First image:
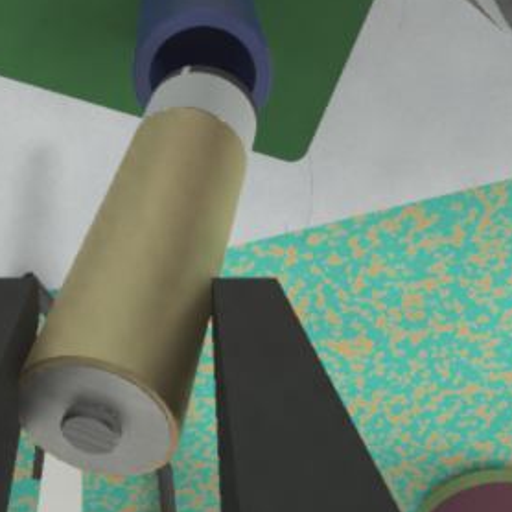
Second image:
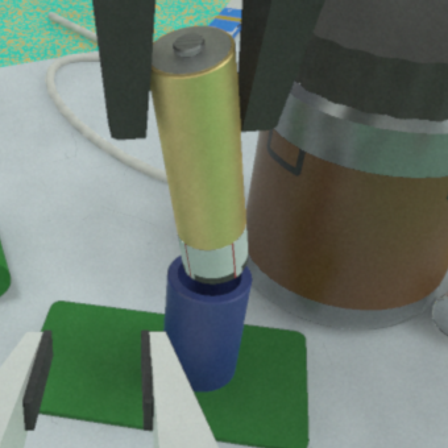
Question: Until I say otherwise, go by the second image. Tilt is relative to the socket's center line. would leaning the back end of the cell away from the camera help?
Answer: yes

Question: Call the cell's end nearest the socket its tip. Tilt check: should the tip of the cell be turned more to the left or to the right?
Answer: left

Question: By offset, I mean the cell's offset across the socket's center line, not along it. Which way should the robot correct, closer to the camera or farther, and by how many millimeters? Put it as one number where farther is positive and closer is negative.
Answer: +2.4 mm

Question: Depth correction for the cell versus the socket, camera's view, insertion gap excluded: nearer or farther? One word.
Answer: farther

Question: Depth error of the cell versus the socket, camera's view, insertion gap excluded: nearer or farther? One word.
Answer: nearer

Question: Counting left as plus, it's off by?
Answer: -0.8 mm

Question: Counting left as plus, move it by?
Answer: 0.8 mm
